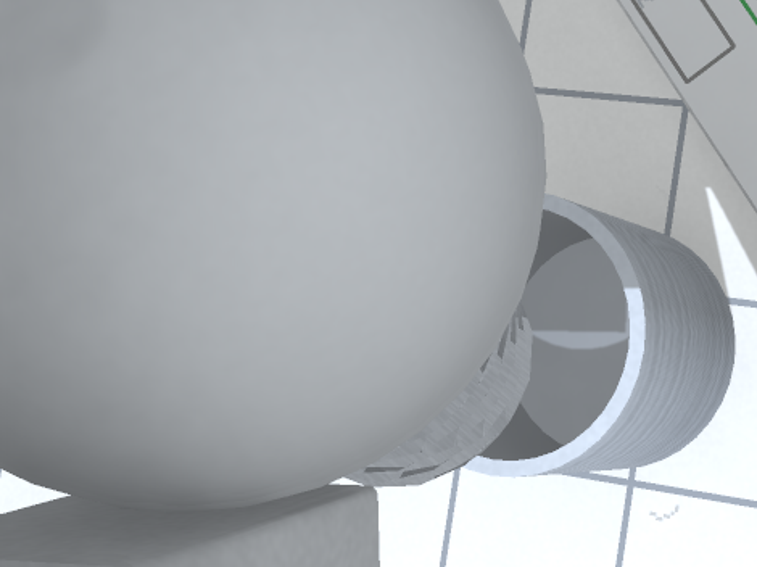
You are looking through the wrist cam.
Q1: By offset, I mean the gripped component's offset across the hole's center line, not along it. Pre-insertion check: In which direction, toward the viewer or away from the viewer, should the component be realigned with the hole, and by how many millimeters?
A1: Toward the viewer, 4.1 mm
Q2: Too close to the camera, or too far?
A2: Too far.
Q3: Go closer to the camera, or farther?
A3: Closer.
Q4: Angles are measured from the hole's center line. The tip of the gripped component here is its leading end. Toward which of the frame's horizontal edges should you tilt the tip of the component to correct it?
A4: Toward the top edge
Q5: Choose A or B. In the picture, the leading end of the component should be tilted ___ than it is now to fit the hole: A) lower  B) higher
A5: B
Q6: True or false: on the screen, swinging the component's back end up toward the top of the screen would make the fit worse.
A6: True
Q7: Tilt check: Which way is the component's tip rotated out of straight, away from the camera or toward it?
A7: The tip is rotated 16° away from the camera.
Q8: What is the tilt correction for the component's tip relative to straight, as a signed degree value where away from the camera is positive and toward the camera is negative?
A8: -16°
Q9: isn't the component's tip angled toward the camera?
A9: no
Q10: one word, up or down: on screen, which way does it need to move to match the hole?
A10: up
